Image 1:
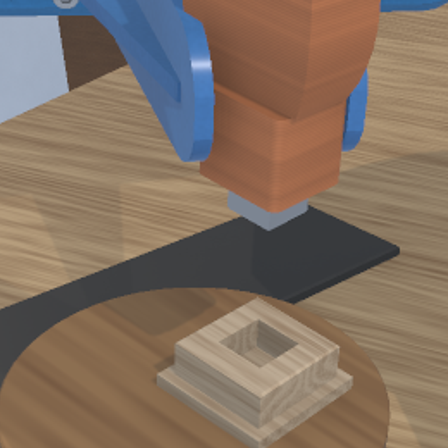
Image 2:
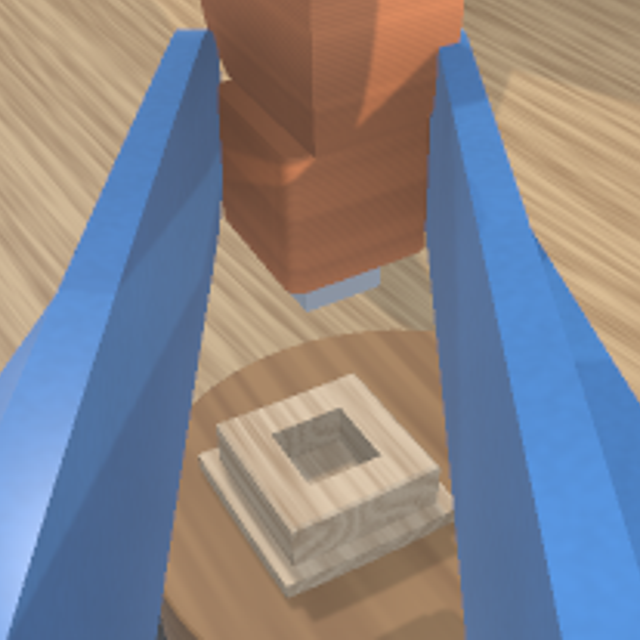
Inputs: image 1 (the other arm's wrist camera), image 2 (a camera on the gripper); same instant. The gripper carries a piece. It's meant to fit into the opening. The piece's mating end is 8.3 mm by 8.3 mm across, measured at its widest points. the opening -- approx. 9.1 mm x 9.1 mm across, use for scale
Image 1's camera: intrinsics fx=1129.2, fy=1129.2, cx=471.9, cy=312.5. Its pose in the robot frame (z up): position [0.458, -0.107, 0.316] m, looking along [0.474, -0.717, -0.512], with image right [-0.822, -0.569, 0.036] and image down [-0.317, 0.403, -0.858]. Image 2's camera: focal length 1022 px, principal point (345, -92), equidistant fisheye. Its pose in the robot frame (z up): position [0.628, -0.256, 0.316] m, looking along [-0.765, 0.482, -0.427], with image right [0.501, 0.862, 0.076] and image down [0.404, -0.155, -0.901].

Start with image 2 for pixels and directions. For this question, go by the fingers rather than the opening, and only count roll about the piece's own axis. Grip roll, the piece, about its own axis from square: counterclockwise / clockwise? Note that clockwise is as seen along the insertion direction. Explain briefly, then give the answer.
Across its leading end, its midline runs from (287, 289) to (356, 265)
Square in the fingers, that would run from (282, 277) to (362, 277)
So it's rolled about 30° counterclockwise
Answer: Counterclockwise

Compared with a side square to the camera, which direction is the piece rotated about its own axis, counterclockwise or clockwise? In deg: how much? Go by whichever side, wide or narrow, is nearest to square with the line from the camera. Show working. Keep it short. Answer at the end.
Across its leading end, its midline runs from (287, 289) to (356, 265)
Square to the camera, that would run from (282, 278) to (362, 277)
So it's rolled about 29° counterclockwise
Answer: Counterclockwise, 29°

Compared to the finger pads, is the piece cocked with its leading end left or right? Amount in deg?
0°
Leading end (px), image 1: (267, 210)
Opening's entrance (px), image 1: (259, 342)
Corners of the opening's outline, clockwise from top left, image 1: (218, 342), (258, 319), (299, 343), (259, 368)
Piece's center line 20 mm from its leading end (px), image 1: (275, 88)
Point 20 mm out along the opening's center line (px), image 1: (265, 239)
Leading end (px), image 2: (322, 277)
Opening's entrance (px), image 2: (325, 445)
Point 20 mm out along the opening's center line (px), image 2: (323, 316)
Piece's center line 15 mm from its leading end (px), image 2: (320, 150)
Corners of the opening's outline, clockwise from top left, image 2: (270, 434), (340, 407), (381, 455), (309, 485)
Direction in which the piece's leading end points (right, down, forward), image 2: [0.00, 0.95, 0.30]
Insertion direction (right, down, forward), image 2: [0.00, 0.95, 0.31]
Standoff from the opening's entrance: 25.2 mm
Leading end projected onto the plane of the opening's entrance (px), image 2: (325, 445)
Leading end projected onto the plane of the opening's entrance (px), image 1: (259, 342)
